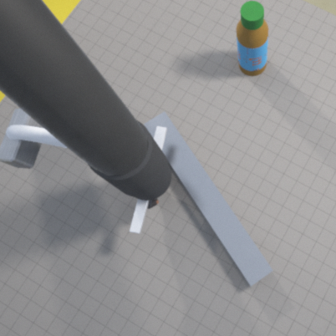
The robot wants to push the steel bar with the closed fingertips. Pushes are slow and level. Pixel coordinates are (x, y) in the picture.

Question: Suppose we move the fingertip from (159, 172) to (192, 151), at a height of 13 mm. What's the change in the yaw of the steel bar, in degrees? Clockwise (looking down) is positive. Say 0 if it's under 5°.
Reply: 20
